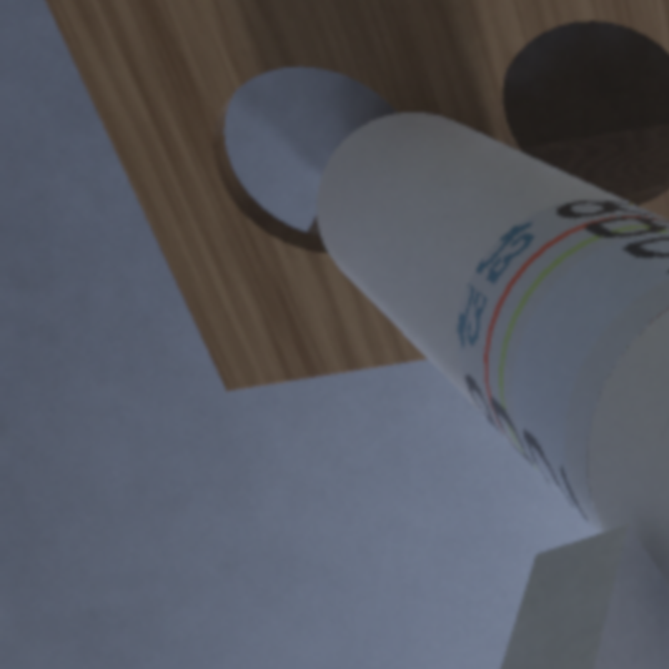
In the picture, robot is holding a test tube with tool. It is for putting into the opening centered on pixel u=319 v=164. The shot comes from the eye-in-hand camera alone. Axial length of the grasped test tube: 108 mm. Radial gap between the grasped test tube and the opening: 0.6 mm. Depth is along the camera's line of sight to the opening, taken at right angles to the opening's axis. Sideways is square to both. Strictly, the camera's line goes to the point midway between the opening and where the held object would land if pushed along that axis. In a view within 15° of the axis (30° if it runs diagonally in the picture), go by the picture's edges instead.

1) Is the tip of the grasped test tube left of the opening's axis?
No
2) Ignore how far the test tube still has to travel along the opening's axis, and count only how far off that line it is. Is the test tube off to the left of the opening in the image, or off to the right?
It's off to the right.
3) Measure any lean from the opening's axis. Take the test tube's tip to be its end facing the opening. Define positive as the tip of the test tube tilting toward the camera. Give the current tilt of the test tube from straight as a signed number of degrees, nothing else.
-25
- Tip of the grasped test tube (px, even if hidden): (414, 207)
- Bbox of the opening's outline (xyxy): [213, 67, 422, 253]
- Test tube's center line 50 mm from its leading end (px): (573, 319)
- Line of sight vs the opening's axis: 27 degrees
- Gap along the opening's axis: 0.44 cm
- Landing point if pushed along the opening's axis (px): (422, 190)
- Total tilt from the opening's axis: 28 degrees
